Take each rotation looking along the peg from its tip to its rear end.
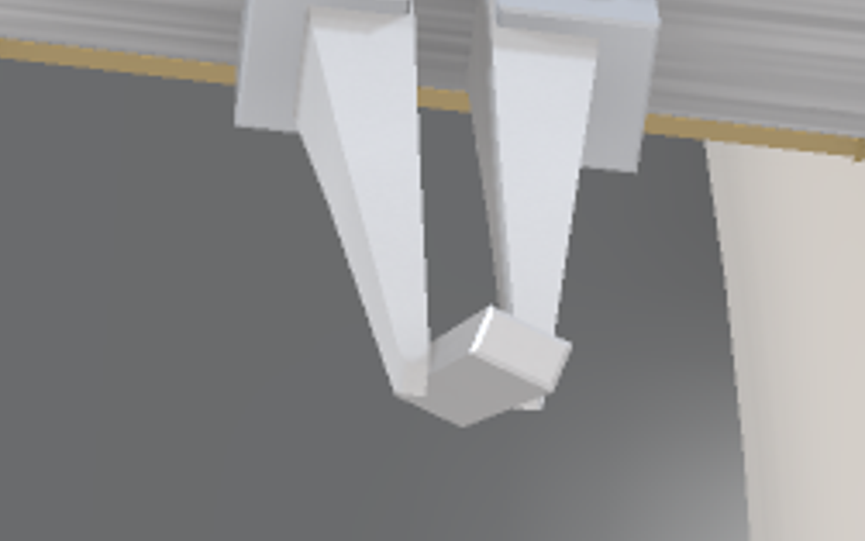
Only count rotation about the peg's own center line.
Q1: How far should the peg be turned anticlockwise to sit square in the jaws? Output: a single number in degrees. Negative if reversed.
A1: 19
